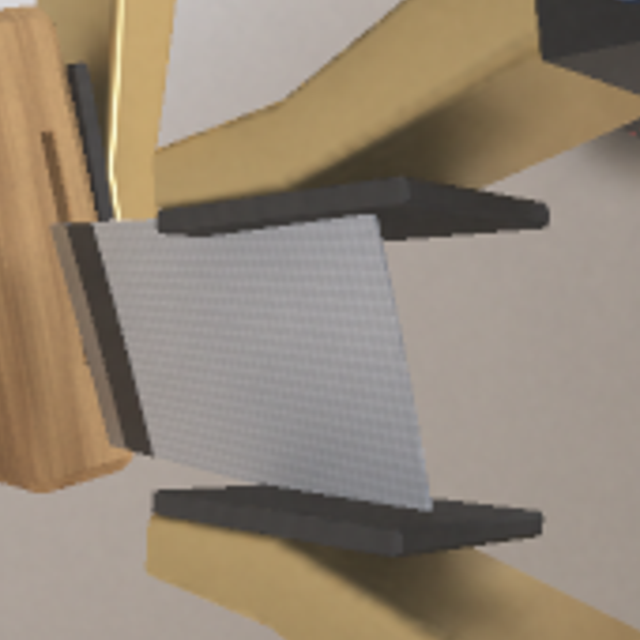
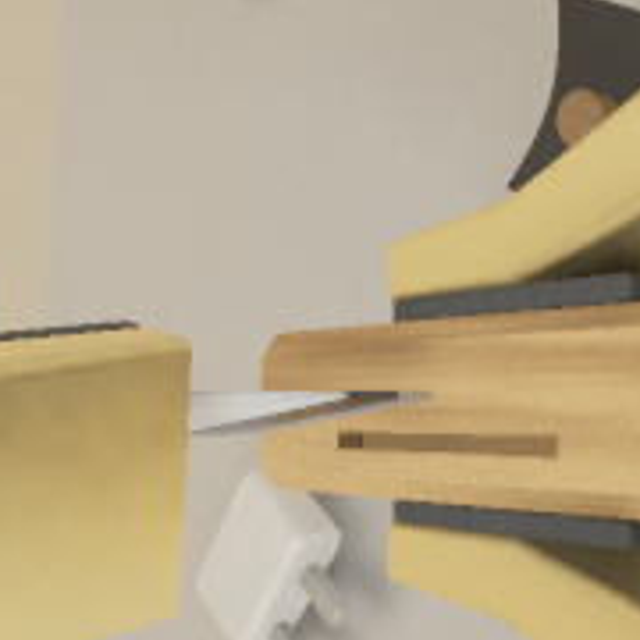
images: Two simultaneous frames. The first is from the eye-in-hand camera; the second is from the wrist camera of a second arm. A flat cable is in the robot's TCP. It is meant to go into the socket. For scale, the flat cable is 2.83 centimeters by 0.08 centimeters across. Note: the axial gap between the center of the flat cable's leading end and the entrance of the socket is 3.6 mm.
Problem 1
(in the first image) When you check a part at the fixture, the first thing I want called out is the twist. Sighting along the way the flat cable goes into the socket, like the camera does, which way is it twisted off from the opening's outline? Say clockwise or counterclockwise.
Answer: counterclockwise

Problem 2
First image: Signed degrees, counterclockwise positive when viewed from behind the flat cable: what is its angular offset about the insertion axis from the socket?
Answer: +7.3

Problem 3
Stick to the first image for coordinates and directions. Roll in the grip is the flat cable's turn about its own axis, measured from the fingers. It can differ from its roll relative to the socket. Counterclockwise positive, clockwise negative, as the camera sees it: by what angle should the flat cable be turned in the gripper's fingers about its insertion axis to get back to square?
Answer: -20.9°

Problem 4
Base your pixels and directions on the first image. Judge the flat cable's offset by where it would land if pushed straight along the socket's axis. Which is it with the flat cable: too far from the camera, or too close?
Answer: Too close to the camera, 1 mm.

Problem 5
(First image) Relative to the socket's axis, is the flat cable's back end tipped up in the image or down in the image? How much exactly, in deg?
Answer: down, 2.4 degrees

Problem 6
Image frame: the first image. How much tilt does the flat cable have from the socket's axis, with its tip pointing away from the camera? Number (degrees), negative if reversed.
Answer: -0.5

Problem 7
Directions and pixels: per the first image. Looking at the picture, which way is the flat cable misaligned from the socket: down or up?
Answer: Down

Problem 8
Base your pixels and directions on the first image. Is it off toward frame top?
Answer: No
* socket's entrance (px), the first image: (71, 248)
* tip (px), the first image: (83, 336)
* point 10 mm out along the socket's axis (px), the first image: (112, 244)
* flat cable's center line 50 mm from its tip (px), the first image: (364, 370)
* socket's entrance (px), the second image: (435, 442)
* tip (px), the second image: (335, 415)
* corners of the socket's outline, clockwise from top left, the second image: (335, 431), (555, 436), (554, 456), (335, 447)
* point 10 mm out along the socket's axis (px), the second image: (357, 444)
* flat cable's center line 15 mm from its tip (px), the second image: (208, 415)
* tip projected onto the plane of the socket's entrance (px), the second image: (361, 415)
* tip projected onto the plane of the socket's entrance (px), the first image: (69, 335)

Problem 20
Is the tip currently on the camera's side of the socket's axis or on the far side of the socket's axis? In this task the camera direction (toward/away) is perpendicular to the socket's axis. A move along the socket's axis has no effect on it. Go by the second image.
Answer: far side

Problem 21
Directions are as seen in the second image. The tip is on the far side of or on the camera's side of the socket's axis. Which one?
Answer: far side

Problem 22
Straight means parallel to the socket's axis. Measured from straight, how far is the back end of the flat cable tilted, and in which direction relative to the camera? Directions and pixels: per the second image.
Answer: 2.4°, away from the camera
